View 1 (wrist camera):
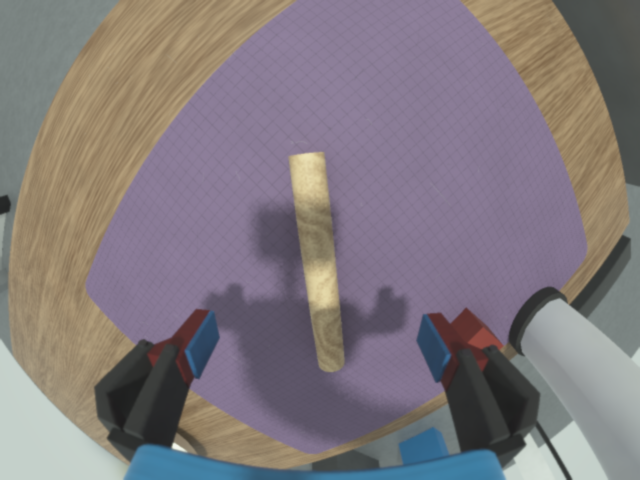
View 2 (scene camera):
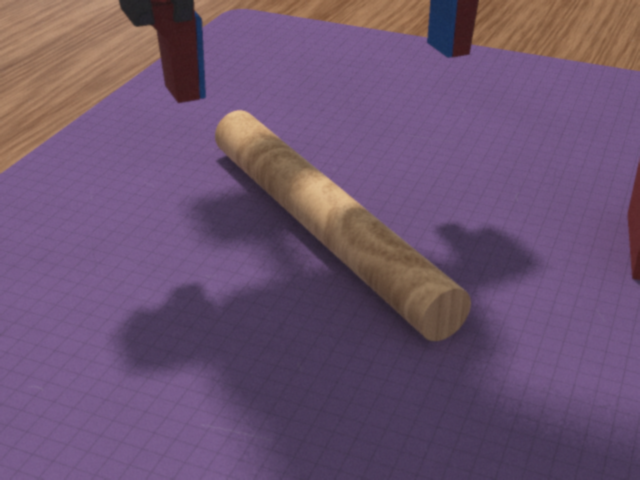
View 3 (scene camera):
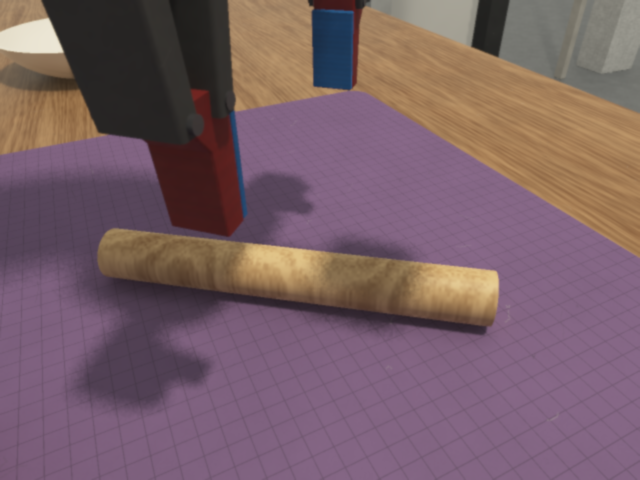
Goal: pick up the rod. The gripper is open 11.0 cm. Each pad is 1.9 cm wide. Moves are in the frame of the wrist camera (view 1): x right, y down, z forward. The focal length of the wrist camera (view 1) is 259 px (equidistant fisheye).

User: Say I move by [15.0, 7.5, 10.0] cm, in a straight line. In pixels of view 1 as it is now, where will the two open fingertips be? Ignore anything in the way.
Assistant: [414, 361] and [499, 347]

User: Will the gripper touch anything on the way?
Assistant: Yes.
